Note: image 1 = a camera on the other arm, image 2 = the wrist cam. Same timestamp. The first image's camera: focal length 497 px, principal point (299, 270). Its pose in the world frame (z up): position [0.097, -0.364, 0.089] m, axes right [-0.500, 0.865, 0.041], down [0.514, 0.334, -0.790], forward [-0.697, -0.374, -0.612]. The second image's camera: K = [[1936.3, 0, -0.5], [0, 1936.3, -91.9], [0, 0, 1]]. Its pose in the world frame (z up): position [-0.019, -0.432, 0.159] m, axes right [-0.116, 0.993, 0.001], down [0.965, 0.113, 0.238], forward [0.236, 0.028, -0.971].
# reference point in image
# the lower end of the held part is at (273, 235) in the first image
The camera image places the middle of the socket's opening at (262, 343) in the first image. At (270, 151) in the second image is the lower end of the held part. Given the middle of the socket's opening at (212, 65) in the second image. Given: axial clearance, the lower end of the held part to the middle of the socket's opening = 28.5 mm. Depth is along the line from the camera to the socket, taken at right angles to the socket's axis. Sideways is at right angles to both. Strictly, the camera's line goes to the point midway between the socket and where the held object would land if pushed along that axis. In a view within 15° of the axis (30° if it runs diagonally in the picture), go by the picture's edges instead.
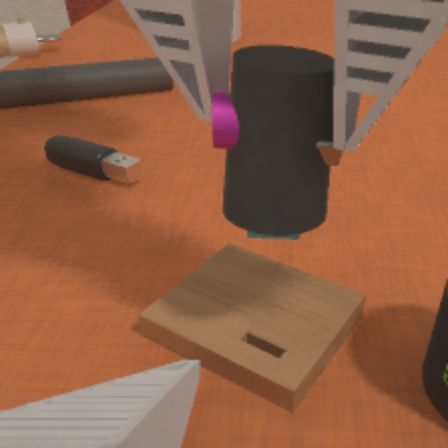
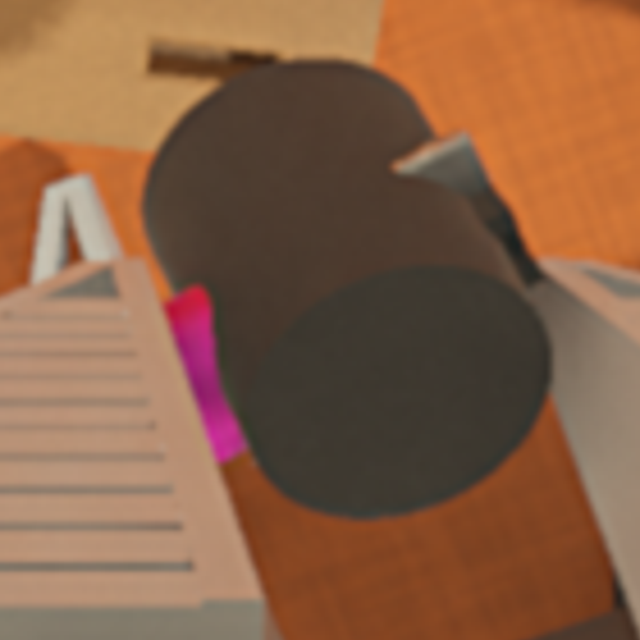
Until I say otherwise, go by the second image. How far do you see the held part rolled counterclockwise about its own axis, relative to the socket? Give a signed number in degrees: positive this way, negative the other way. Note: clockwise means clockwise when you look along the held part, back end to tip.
34

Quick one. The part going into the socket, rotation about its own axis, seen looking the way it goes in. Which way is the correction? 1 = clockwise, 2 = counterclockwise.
1

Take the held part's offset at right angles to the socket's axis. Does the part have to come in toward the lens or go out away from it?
out

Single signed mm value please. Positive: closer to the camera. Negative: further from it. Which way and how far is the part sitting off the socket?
3
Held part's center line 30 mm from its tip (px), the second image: (378, 355)
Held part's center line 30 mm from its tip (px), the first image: (283, 86)
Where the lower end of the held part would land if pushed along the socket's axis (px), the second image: (223, 27)

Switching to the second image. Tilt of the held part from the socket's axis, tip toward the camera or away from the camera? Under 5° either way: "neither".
neither

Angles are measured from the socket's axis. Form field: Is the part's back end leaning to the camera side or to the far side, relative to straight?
The back end leans 2° to the far side.
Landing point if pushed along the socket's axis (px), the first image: (272, 335)

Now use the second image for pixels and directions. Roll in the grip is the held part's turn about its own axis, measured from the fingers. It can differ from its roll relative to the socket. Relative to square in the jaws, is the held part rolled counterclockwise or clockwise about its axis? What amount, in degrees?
Counterclockwise, 27°
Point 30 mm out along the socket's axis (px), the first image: (262, 236)
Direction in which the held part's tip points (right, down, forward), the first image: [-0.09, 0.77, 0.63]
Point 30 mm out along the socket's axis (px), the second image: (259, 204)
